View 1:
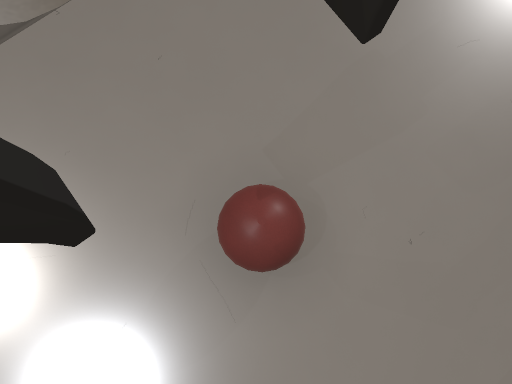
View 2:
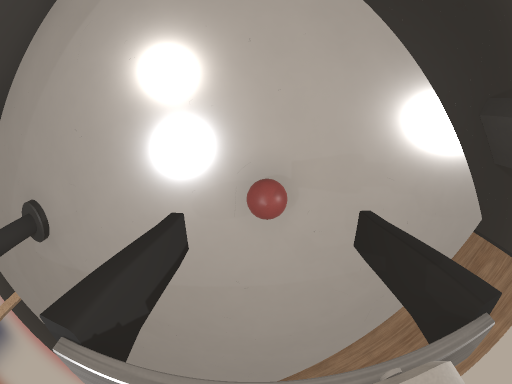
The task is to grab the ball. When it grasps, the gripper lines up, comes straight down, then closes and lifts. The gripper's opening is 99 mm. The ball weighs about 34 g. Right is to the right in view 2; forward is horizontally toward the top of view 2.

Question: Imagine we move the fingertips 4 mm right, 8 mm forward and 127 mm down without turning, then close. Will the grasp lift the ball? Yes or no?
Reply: No

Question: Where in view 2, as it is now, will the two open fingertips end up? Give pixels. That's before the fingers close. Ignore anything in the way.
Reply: (223, 173) and (311, 173)
